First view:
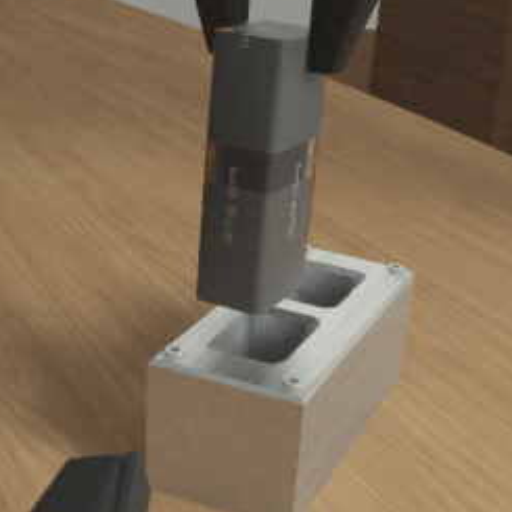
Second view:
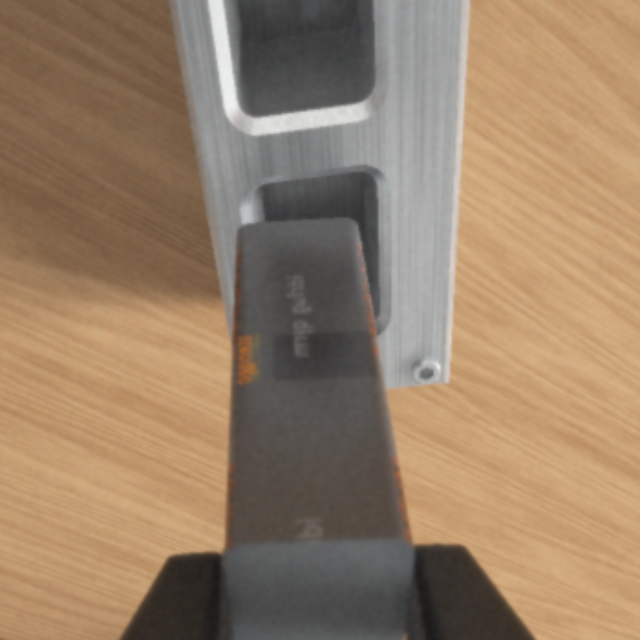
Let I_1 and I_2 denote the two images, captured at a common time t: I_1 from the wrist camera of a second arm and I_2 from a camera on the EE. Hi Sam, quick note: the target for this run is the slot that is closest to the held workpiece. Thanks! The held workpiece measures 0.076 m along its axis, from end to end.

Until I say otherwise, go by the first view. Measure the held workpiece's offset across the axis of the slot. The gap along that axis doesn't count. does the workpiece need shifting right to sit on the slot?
yes
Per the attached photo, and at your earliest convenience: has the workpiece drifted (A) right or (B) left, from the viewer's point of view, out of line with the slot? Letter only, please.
B
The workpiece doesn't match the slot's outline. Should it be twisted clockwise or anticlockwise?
anticlockwise
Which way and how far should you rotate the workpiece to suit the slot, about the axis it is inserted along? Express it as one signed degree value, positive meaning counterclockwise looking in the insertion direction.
+4°
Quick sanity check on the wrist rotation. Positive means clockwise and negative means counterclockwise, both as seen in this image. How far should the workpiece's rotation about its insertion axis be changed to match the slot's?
-4°
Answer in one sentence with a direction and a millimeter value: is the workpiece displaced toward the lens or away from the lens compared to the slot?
It is displaced 2 mm away from the lens.
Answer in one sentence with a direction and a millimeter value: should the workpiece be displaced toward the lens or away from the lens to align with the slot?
It should be displaced 2 mm toward the lens.
